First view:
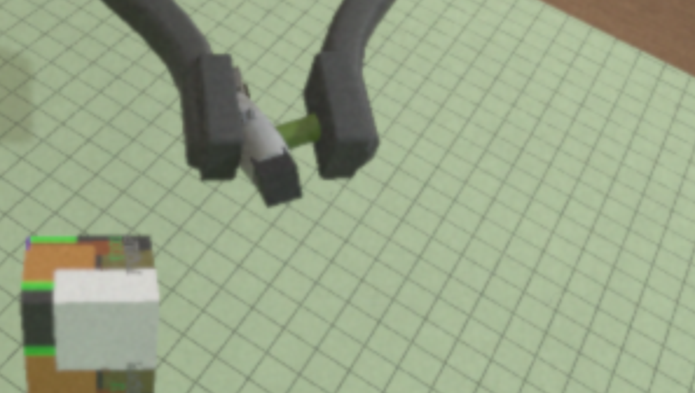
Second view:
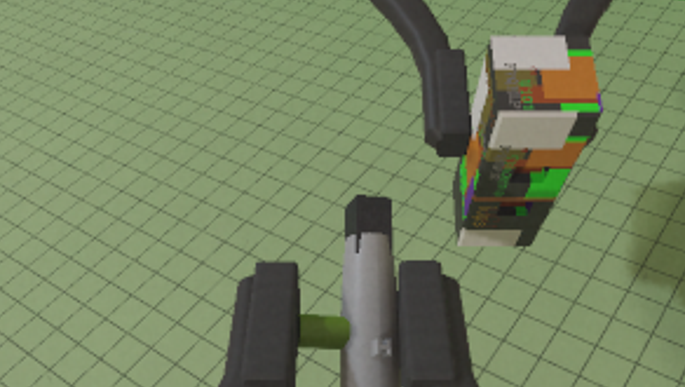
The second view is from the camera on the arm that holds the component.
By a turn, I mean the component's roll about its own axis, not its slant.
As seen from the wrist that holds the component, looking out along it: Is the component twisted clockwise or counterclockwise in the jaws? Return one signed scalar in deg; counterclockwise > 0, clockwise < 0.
-17.3
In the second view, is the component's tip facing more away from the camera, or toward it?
away
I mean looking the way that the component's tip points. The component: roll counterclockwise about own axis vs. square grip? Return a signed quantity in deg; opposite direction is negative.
-17.3
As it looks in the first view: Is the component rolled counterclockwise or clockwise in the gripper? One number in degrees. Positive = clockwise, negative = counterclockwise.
-17.3
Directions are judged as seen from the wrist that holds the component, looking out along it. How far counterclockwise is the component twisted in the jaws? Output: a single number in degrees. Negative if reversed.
-17.3
